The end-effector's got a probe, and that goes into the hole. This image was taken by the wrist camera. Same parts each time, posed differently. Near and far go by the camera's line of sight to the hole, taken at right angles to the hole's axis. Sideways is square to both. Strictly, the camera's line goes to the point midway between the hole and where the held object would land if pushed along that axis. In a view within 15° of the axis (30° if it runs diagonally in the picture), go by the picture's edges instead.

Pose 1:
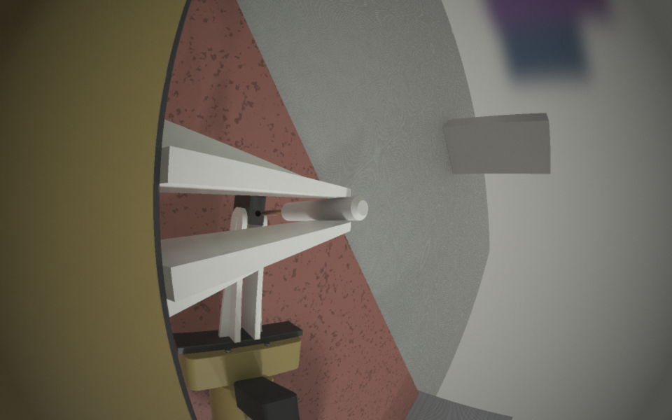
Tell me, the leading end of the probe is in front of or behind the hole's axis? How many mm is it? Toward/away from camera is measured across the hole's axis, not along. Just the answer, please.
1.5 mm behind
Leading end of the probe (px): [261, 213]
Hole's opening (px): [258, 213]
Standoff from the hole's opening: 2.0 mm

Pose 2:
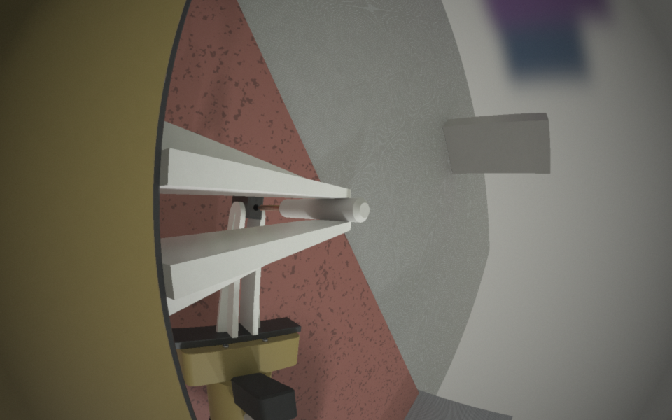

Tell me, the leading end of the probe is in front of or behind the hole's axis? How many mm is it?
0.0 mm
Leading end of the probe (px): [257, 207]
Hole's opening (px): [256, 207]
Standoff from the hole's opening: 2.5 mm

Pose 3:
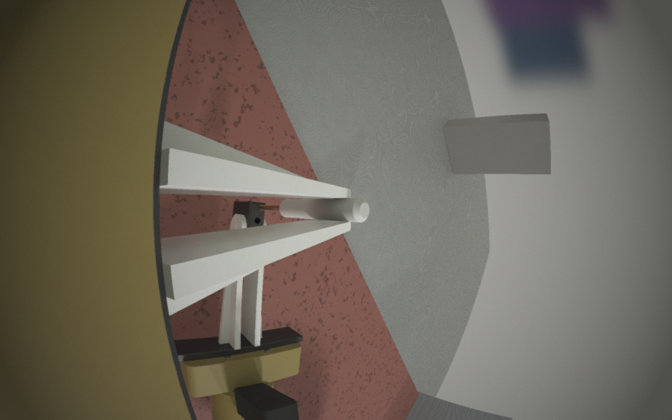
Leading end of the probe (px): [257, 207]
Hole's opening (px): [257, 220]
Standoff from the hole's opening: 0.1 mm

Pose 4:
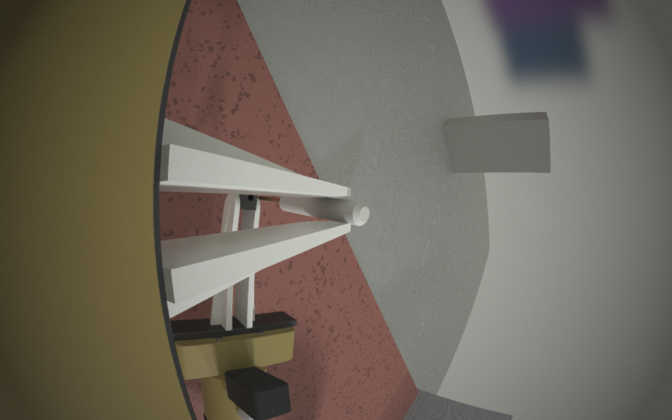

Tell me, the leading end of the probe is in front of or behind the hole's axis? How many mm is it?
3.6 mm behind
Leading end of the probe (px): [257, 197]
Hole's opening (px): [250, 197]
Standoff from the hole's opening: 3.7 mm

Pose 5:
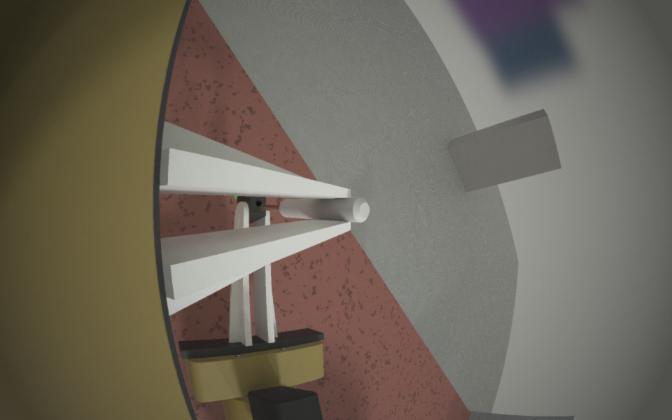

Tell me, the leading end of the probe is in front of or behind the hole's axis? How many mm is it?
2.5 mm in front
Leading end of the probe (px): [257, 207]
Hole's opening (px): [258, 203]
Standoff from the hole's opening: 0.2 mm

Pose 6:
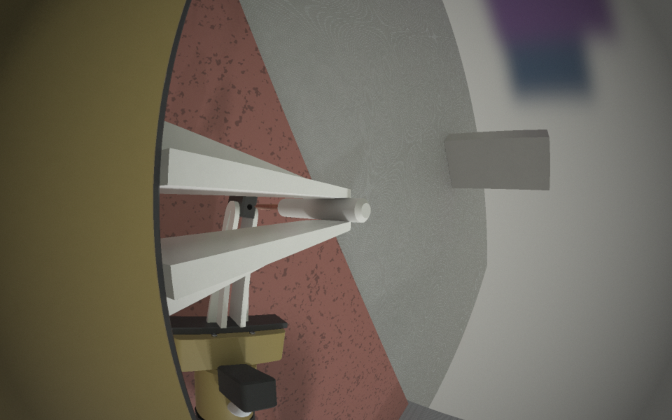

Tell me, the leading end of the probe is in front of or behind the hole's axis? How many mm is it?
5.5 mm in front
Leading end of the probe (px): [254, 206]
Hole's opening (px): [249, 206]
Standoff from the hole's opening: 19.7 mm

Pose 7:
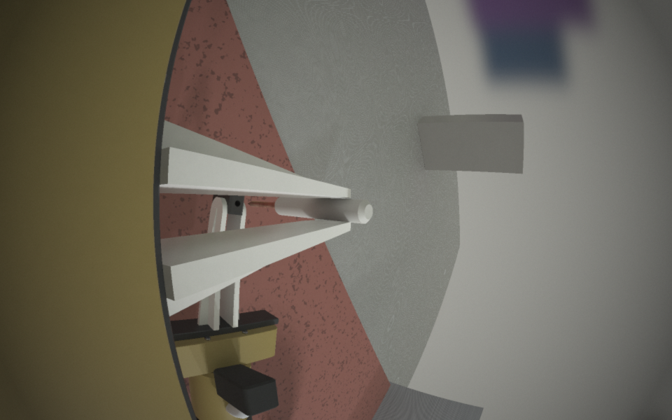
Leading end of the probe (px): [248, 203]
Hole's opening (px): [237, 203]
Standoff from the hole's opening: 15.1 mm

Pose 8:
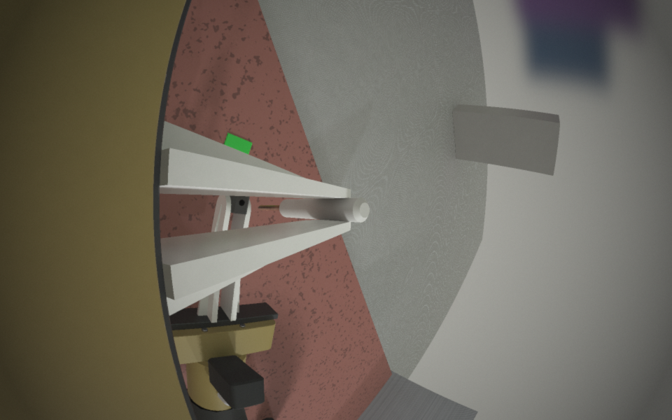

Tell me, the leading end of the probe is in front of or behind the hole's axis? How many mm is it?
8.5 mm behind
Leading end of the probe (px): [257, 207]
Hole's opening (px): [241, 202]
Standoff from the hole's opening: 9.0 mm
